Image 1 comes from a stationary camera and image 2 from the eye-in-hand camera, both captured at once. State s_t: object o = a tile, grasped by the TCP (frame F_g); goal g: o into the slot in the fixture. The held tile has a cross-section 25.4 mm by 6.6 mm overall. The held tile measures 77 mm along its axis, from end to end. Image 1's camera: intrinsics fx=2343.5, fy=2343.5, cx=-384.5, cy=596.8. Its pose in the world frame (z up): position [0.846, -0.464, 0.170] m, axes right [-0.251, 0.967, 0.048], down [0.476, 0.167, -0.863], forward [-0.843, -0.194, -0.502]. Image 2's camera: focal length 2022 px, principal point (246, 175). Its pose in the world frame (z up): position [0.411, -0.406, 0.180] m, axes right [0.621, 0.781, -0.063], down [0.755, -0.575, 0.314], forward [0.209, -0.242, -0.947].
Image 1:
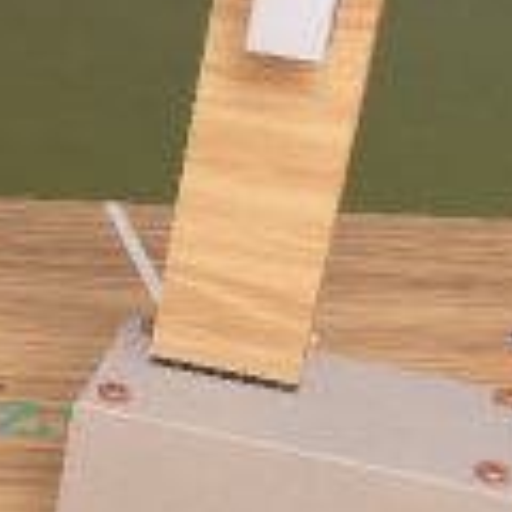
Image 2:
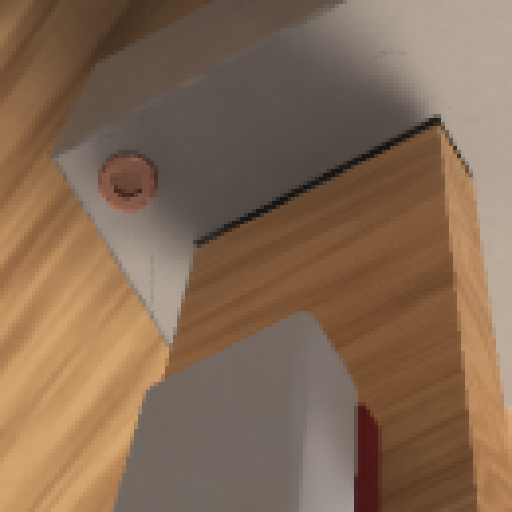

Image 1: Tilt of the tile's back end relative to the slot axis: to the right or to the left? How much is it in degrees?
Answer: 0.1° right

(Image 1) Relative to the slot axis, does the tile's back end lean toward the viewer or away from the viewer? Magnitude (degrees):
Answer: 0.0°

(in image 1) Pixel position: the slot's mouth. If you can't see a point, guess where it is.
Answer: (224, 370)

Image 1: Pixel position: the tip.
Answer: (226, 363)

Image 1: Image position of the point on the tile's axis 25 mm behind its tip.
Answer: (253, 227)

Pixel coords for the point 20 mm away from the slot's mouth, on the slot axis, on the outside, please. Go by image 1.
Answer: (245, 263)

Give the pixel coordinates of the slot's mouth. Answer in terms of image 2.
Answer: (332, 210)

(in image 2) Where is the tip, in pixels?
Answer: (332, 216)

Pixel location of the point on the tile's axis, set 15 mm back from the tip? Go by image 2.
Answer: (329, 275)

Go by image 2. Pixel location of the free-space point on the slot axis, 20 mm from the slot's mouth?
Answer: (326, 290)

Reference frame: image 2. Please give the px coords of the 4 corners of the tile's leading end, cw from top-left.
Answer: (195, 248), (438, 122), (473, 183), (230, 307)

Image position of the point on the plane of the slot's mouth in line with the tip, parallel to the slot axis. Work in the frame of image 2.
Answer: (333, 211)

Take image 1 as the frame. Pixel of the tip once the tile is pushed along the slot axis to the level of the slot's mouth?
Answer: (224, 371)
